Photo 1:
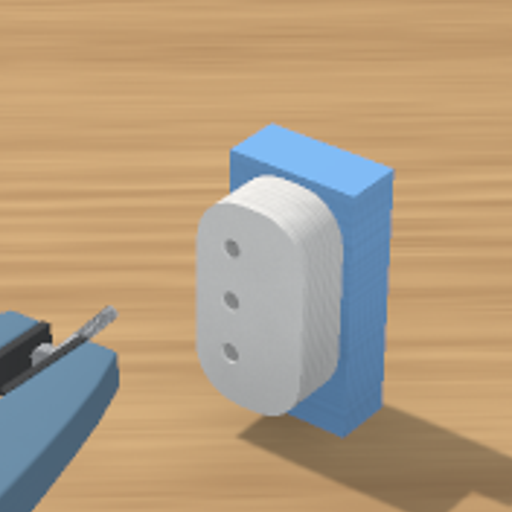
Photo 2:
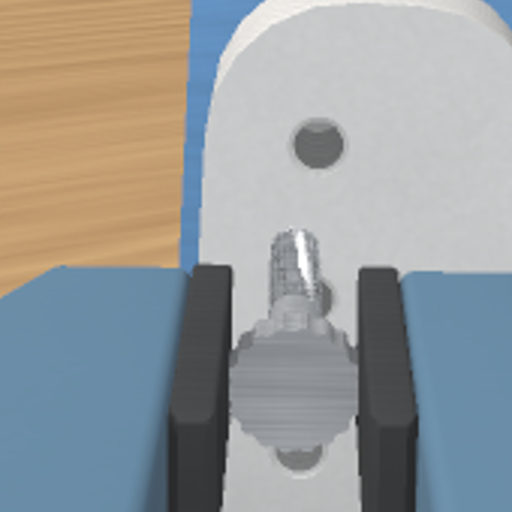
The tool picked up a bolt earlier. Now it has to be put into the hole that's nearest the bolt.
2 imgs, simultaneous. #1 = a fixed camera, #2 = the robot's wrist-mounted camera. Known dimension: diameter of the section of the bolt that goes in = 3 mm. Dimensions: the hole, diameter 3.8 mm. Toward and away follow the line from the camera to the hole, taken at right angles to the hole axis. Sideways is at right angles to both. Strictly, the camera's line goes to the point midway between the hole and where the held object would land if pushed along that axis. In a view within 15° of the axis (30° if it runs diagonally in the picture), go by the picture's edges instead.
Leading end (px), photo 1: x=112, y=312
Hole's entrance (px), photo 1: x=231, y=249
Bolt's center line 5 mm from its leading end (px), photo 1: x=95, y=325
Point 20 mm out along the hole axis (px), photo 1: x=169, y=291
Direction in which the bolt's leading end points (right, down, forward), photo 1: [0.59, -0.45, 0.68]
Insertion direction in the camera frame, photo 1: [0.59, -0.37, 0.72]
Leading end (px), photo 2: x=295, y=248
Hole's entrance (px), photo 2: x=318, y=146
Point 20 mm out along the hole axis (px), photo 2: x=320, y=218
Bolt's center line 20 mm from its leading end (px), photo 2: x=294, y=391
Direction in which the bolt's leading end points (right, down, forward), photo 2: [0.02, -0.35, 0.94]
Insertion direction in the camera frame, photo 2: [0.02, -0.26, 0.97]
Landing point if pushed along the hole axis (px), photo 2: x=297, y=113
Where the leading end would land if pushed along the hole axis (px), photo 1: x=224, y=236
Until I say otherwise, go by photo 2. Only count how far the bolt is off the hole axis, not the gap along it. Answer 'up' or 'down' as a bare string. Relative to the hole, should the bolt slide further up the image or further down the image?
down
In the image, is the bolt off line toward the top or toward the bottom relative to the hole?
Toward the top
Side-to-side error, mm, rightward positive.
-2 mm
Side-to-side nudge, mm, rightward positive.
2 mm
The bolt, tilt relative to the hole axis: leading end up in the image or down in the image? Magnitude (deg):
Up, 5°
